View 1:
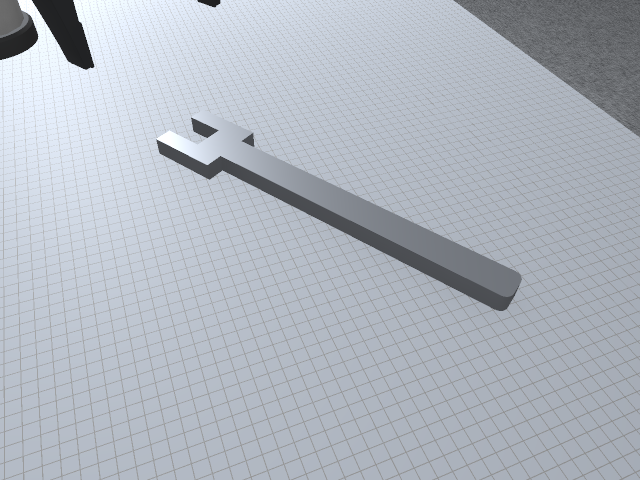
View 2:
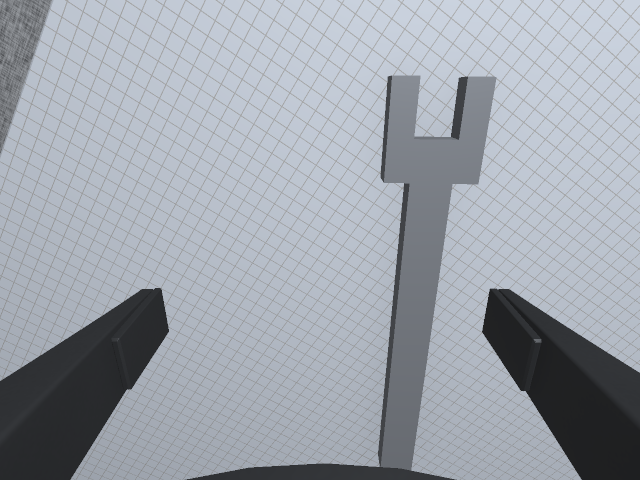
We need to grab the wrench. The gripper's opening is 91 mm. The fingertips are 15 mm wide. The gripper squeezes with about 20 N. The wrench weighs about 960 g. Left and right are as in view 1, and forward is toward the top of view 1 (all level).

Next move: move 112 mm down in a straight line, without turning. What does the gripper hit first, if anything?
Nothing
